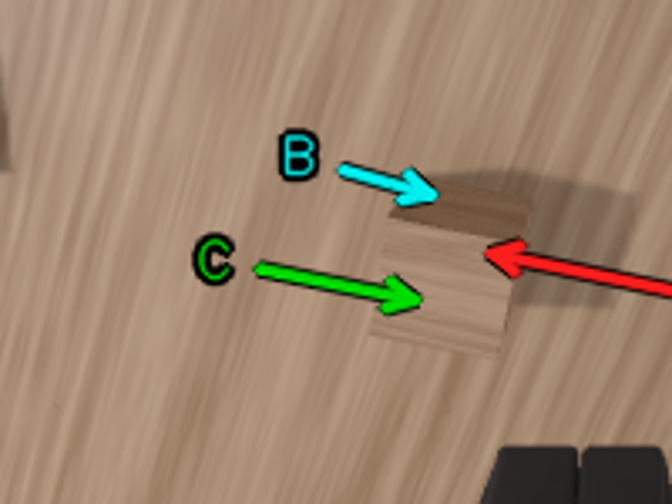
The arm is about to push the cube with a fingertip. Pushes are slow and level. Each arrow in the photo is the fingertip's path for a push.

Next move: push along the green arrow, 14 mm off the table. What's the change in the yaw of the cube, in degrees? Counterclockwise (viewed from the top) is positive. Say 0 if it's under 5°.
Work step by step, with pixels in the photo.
The push goes from [260, 269] to [414, 300].
In the photo, it goes mostly right.
The center of mass is at [454, 264].
The push's line passes below the center of mass.
Pushing right, below the center of mass, turns it counterclockwise.
Answer: 31
